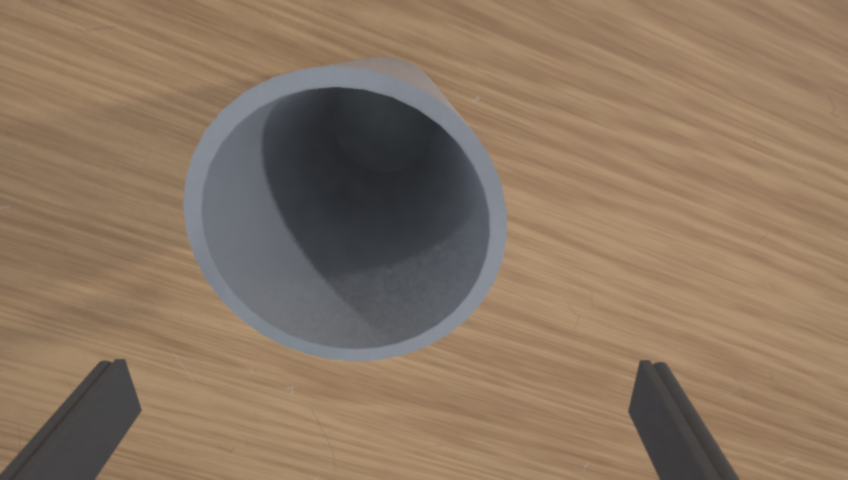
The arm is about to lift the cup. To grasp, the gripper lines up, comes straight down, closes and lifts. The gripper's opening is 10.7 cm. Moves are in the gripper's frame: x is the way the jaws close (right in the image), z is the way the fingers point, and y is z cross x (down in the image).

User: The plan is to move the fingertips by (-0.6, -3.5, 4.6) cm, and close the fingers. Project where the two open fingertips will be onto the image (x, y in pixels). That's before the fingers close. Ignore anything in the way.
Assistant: (167, 162) and (569, 162)

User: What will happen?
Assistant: It's held firmly, and lifts cleanly.
